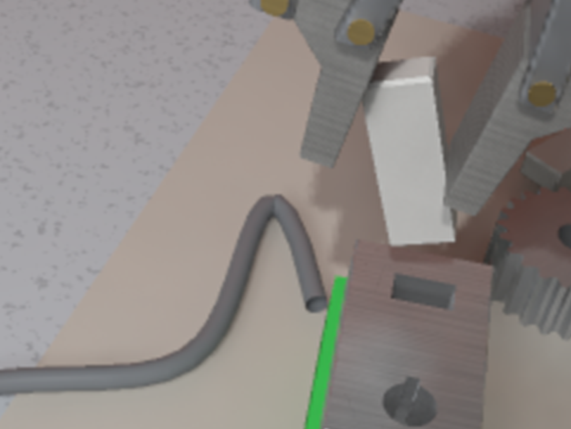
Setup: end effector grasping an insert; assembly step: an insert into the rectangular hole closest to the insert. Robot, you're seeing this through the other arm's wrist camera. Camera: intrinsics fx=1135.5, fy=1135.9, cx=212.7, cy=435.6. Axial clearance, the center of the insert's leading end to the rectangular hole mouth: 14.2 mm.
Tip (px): [424, 233]
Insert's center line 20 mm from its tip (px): [411, 156]
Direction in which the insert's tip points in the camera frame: [0.26, 0.62, 0.74]
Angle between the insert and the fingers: 29°
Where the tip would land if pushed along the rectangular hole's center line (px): [409, 281]
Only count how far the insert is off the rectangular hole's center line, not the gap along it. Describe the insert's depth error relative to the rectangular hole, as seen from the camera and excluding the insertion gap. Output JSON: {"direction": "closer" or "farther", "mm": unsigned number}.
{"direction": "farther", "mm": 1.7}
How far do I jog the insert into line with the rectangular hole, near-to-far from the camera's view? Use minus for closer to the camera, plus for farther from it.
-1.7 mm
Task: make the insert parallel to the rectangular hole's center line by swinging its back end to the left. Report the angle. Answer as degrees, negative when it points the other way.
-20
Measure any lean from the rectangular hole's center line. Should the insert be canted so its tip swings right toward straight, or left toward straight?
Left
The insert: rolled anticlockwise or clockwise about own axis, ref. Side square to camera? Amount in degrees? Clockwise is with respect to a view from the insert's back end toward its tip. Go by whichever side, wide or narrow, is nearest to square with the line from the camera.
11° clockwise
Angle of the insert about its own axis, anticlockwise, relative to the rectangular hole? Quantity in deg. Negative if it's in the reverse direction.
0
